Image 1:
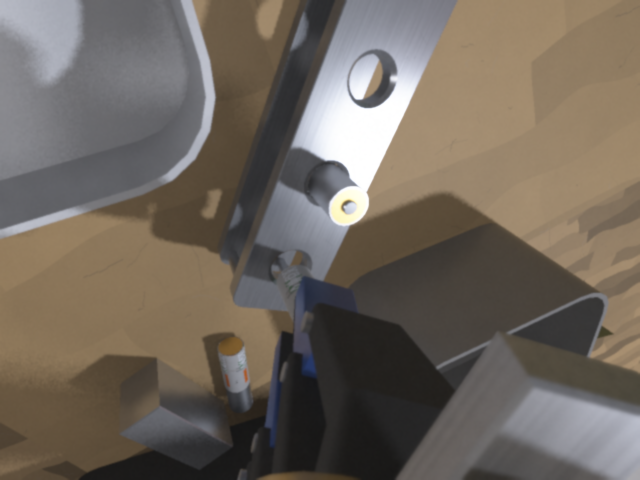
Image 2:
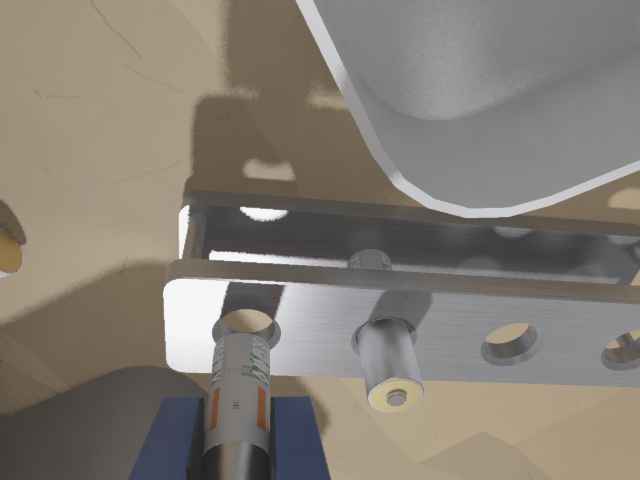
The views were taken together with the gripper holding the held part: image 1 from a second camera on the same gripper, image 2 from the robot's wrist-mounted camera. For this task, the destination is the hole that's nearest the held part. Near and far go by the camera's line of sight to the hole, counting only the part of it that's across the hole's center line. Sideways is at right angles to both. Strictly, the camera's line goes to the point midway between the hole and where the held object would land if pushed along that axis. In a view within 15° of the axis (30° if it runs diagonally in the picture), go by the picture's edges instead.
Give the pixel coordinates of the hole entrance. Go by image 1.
[290, 268]
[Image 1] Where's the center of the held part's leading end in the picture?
[293, 279]
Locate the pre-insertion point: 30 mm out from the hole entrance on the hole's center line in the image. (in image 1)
[317, 318]
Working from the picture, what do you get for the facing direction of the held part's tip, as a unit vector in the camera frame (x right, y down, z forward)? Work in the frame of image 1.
[-0.35, -0.52, 0.78]
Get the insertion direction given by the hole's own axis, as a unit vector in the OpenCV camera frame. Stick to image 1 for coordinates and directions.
[-0.35, -0.52, 0.78]
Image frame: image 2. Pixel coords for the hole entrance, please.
[246, 333]
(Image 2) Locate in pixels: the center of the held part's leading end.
[242, 350]
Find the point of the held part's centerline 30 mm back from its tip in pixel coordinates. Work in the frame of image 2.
[236, 459]
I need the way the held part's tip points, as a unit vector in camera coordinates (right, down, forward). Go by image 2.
[-0.07, -0.62, 0.78]
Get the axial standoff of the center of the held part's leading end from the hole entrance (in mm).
6.2 mm
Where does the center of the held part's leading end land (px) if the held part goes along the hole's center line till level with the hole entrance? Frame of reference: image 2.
[243, 332]
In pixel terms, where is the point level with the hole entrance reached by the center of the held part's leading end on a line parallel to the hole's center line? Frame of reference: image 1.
[289, 270]
